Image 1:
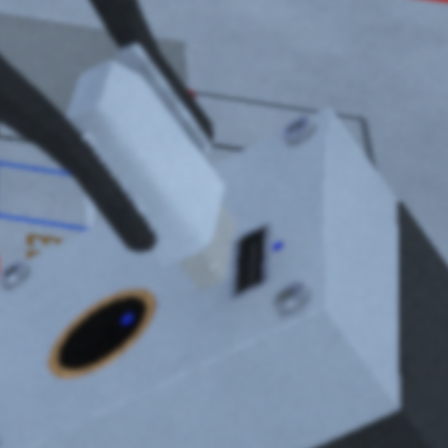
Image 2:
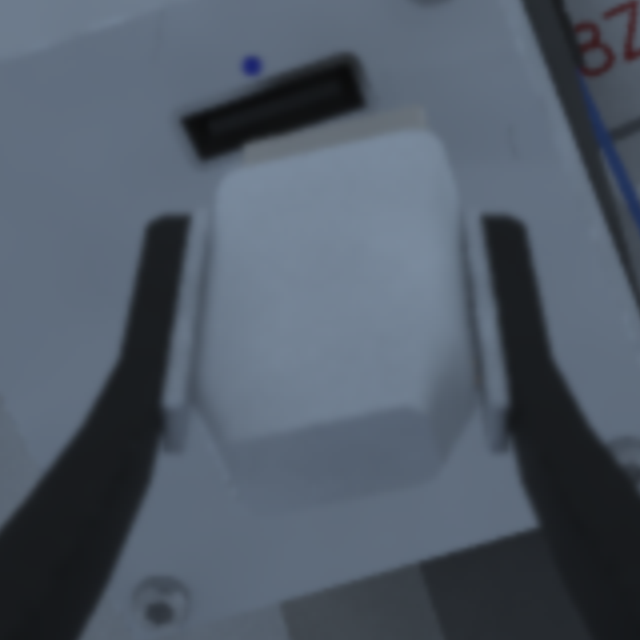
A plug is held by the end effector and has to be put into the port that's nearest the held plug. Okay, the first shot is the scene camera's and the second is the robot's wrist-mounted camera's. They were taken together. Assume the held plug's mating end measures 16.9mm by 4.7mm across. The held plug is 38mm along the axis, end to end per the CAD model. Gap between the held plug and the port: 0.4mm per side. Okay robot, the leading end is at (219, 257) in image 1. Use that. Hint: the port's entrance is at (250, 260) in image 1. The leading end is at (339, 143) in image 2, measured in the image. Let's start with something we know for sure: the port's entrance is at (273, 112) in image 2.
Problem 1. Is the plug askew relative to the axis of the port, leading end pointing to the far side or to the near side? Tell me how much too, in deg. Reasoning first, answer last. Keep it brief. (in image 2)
Leading end at (339, 143)
30 mm back along its center line: (334, 376)
If it were straight, that would be at (337, 370)
The difference has a component of 6.2 px to the far side
At about 11.18 px/mm, that's 6.2 / 11.18 = 0.6 mm
Its rear end leans asin(0.6 / 30) = 1° that way, so its leading end points to the near side
Answer: near side, 1°
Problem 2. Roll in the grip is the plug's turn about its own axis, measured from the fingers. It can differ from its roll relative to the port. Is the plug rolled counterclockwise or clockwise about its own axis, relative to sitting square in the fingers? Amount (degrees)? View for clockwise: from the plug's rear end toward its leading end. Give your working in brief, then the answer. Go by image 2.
Across its leading end, its midline runs from (251, 164) to (427, 123)
Square in the fingers, that would run from (248, 143) to (430, 144)
So it's rolled about 16° counterclockwise
Answer: counterclockwise, 16°
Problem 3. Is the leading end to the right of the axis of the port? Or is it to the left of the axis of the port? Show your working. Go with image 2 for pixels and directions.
Leading end at (339, 143), port at (273, 112)
Gap along the axis ≈ 6.4 mm
Pushed straight in, it lands at (339, 106)
Its miss has a component of 65.7 px right
Scale that way ≈ 10.33 px/mm
Offset = 65.7 / 10.33 = 6.4 mm
Answer: right
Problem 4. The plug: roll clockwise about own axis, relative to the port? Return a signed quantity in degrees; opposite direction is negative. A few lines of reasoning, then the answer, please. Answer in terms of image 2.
Across its leading end, its midline runs from (251, 164) to (427, 123)
Matched to the port, that would run from (254, 171) to (425, 116)
So it's rolled about 5° clockwise
Answer: 5
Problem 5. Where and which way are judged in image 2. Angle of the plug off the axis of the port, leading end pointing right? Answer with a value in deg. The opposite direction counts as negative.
0
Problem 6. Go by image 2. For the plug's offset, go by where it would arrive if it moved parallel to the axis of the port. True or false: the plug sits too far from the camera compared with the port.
False
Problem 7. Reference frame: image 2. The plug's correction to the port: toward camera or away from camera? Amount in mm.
Away from camera, 0.9 mm.
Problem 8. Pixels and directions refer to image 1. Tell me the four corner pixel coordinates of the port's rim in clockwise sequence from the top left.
(238, 239), (266, 225), (262, 282), (234, 296)
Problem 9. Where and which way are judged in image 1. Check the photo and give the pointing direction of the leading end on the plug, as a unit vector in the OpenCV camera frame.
[0.60, 0.74, 0.30]
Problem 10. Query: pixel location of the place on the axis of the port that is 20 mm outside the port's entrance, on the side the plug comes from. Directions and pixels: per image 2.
(262, 239)
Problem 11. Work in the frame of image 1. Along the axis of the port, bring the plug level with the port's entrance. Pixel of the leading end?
(240, 285)
